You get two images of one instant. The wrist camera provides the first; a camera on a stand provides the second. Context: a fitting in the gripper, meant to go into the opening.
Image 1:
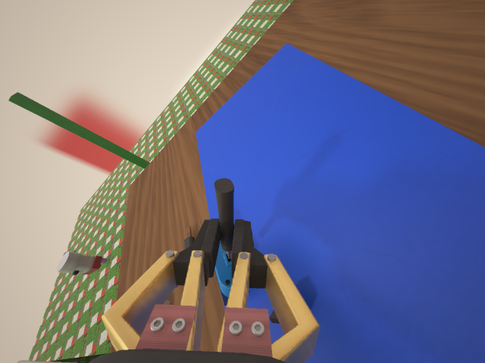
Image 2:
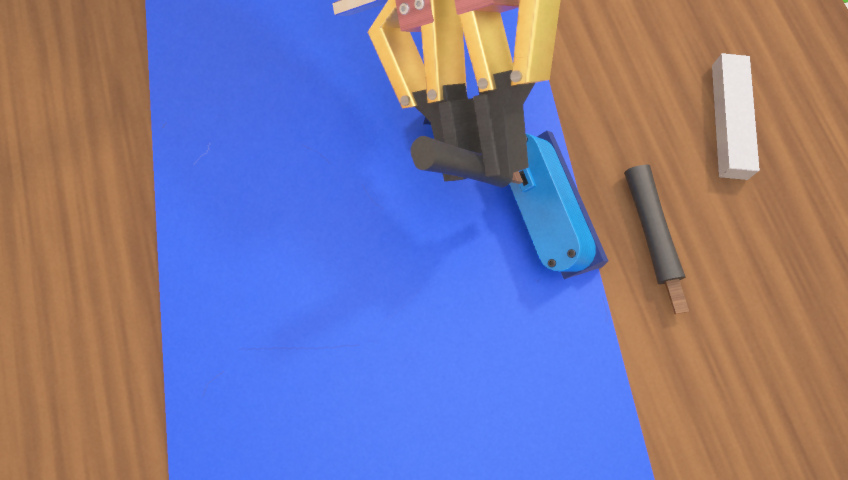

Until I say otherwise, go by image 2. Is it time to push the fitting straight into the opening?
Yes. It's lined up and straight, so guide it straight in.
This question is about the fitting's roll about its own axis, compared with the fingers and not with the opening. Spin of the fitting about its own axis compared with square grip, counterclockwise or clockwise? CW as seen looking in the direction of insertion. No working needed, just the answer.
Counterclockwise
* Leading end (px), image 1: (228, 255)
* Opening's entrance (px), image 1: (228, 257)
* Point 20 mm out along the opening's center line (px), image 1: (227, 244)
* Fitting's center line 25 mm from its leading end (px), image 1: (227, 237)
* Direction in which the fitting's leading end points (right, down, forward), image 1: [-0.01, 0.77, 0.63]
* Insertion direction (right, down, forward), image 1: [-0.01, 0.77, 0.63]
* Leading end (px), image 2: (519, 177)
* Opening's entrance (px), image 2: (523, 178)
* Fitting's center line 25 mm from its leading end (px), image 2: (491, 170)
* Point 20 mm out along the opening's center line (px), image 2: (502, 172)
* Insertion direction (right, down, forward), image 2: [0.60, 0.05, 0.80]
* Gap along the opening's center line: 4 mm
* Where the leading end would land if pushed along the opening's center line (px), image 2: (523, 178)
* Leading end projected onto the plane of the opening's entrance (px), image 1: (228, 257)
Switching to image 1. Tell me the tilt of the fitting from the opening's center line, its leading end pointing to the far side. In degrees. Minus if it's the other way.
0
